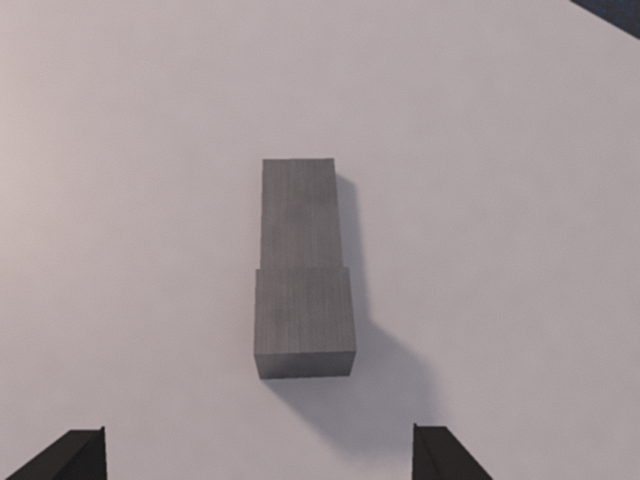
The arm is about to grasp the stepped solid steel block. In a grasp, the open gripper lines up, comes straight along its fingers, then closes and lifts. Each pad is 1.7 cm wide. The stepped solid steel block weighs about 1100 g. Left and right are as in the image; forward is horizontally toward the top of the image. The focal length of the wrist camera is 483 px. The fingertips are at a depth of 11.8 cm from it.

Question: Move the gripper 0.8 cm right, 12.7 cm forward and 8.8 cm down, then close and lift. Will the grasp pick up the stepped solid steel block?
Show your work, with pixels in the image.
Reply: Open fingertips: (233, 228) and (370, 228)
Their height above the table: 3.5 cm
Way in: clear.
Between the pads: nothing. They close 0.9 cm to the side of it.
Answer: No.

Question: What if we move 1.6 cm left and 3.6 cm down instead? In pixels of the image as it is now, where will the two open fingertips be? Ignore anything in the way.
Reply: (92, 478) and (337, 474)

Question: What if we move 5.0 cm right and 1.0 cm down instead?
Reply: (312, 466) and (590, 463)

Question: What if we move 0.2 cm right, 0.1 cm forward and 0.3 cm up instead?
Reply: (110, 454) and (420, 450)
